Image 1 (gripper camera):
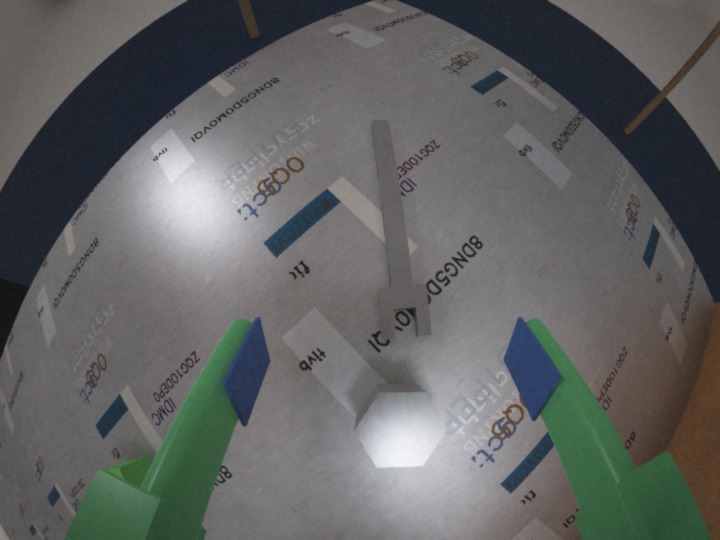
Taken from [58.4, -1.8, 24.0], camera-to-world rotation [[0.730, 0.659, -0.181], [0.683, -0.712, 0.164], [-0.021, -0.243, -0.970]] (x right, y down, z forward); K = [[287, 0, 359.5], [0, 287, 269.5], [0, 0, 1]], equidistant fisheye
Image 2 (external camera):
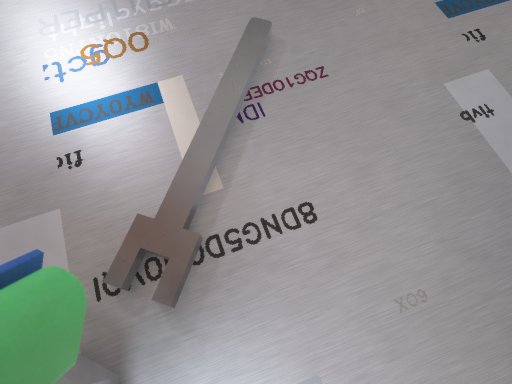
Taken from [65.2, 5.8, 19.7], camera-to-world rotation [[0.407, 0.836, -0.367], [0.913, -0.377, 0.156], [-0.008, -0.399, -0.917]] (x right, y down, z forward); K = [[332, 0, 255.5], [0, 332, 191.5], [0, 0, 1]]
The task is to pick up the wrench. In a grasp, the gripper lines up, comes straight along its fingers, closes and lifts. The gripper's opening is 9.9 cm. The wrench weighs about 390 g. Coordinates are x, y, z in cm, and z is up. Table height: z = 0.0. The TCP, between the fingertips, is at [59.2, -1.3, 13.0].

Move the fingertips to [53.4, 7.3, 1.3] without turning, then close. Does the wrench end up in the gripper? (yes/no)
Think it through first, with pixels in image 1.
Open fingertips: [338, 220] and [451, 222]
Their height above the table: 1.3 cm
Way in: clear.
The fingers overlap it by 0.6 cm from their tips.
Width at the pads: 1.8 cm
Once gripped, the pads press on it about 5° from head-on.
Weight: about 390 g
Center of mass: [393, 223]
The pads can hold that.
Answer: yes

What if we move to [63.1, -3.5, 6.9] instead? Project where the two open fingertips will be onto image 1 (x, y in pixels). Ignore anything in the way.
[322, 411] and [483, 406]

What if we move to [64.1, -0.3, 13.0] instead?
[372, 410] and [583, 385]

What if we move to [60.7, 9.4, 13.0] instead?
[462, 187] and [610, 206]

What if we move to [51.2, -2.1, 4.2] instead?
[231, 273] and [360, 274]

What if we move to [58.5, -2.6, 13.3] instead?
[230, 349] and [483, 354]

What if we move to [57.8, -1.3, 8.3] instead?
[278, 323] and [454, 325]

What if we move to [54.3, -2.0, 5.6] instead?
[248, 297] and [394, 300]

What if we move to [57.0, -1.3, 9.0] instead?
[264, 312] and [447, 314]
